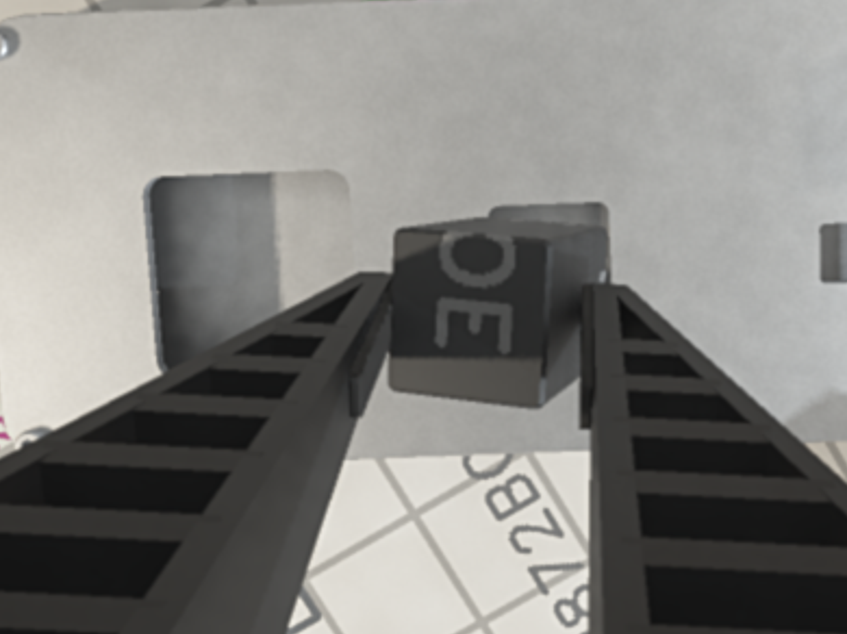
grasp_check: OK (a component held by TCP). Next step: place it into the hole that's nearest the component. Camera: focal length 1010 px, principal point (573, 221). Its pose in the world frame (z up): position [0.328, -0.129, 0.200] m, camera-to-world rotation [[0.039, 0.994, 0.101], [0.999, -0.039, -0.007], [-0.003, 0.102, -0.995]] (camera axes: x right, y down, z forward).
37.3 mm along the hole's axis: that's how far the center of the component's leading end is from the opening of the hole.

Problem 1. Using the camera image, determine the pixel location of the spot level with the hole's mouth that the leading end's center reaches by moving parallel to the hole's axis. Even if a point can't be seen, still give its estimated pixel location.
(545, 255)

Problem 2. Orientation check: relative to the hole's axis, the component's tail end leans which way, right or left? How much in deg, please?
left, 15°

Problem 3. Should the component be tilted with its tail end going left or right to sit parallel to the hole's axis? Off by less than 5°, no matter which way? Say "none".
right

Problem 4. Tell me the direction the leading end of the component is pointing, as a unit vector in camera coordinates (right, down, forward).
[0.27, -0.05, 0.96]

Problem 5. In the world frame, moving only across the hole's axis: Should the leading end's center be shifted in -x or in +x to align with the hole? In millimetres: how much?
+x, 1.7 mm

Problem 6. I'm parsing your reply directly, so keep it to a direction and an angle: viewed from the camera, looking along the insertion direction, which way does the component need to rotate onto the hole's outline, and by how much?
counterclockwise 5°

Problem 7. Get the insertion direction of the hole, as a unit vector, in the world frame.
[0.00, 0.00, -1.00]

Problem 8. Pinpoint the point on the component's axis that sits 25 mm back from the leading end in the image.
(476, 314)

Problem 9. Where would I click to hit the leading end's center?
(537, 289)

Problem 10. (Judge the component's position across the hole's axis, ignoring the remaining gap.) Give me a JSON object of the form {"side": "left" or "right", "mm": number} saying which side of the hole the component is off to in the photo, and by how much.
{"side": "left", "mm": 0.9}

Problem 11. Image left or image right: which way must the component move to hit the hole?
Image right

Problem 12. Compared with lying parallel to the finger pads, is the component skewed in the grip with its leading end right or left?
right

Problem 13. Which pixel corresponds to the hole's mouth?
(550, 264)

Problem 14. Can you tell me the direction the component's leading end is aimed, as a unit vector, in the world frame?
[0.06, 0.26, -0.96]

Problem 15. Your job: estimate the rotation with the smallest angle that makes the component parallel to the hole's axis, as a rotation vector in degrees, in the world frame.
[-15, 3, 0]

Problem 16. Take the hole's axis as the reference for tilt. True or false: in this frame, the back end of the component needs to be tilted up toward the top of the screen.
False

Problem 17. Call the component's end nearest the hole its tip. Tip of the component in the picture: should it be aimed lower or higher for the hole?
higher

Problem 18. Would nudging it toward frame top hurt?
Yes

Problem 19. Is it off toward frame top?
Yes

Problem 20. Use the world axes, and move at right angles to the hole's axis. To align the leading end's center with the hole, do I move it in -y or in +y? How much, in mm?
+y, 0.9 mm
